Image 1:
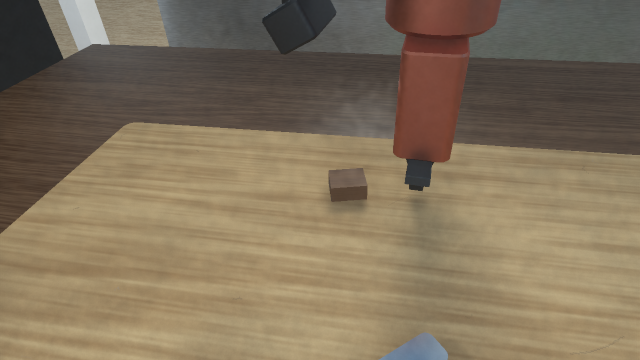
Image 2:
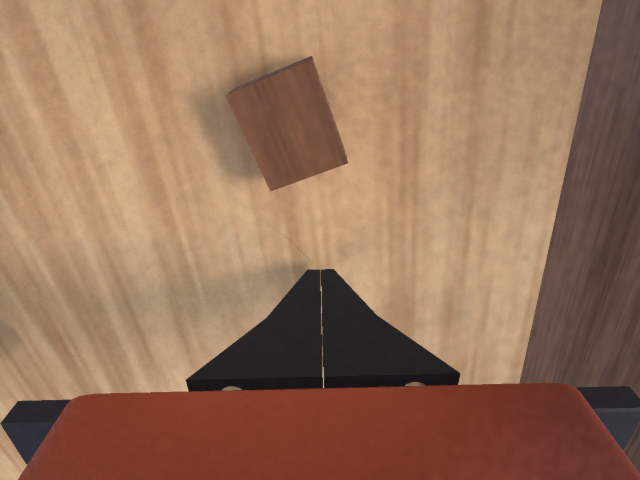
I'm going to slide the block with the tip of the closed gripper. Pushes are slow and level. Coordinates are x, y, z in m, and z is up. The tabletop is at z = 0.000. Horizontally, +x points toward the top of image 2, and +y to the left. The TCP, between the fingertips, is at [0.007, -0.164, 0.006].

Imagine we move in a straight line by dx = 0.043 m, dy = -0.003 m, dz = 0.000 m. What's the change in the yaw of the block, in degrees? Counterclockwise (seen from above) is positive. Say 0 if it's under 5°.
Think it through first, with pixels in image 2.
The push goes from [320, 280] to [332, 148].
In image 2, it goes mostly up.
The center of mass is at [290, 125].
The push's line passes right of the center of mass.
Pushing up, right of the center of mass, turns it counterclockwise.
Answer: 17

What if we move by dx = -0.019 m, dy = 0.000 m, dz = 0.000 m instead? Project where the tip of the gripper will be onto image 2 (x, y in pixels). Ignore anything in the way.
[320, 324]

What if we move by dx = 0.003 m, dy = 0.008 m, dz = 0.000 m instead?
[297, 272]
